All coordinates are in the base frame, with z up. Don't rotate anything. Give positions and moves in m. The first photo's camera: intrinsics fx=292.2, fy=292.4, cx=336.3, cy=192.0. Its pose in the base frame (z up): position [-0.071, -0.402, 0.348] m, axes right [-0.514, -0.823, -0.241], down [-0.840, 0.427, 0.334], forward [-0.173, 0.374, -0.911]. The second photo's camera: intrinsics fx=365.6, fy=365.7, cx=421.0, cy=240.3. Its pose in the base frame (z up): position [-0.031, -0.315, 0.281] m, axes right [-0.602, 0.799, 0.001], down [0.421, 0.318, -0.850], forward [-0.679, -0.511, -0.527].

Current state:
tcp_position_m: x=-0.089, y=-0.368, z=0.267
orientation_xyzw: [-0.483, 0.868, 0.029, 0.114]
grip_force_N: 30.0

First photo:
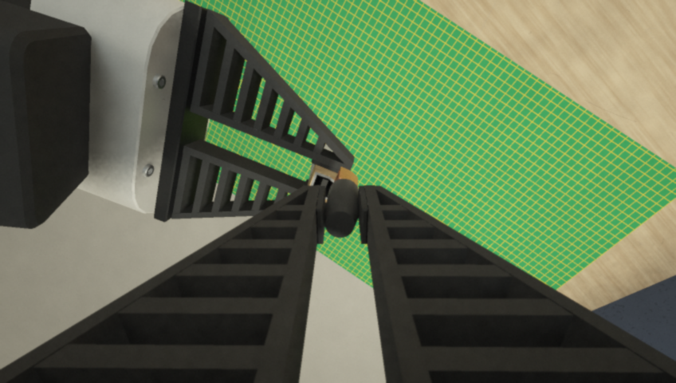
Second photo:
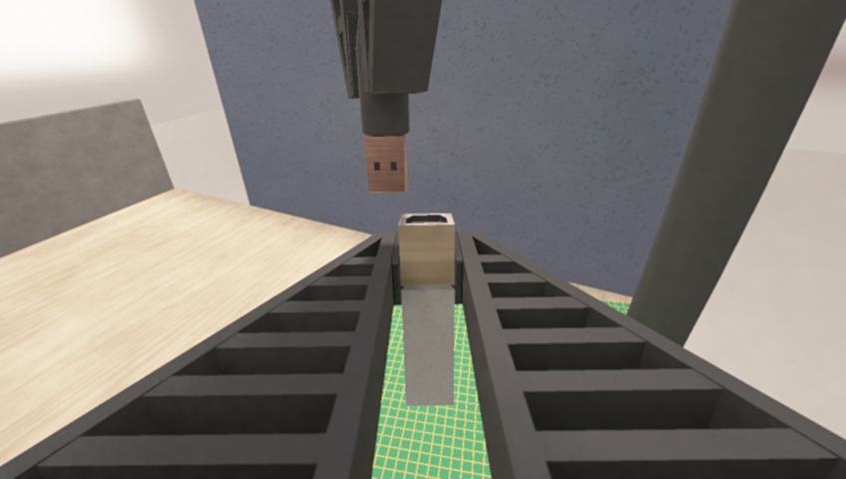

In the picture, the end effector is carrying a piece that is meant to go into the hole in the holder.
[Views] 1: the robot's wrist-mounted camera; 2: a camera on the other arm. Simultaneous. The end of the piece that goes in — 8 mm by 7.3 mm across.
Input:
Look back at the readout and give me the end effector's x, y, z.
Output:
x=-0.089, y=-0.368, z=0.267

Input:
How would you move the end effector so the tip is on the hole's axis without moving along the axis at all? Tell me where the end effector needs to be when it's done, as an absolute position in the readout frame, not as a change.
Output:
x=-0.089, y=-0.358, z=0.269
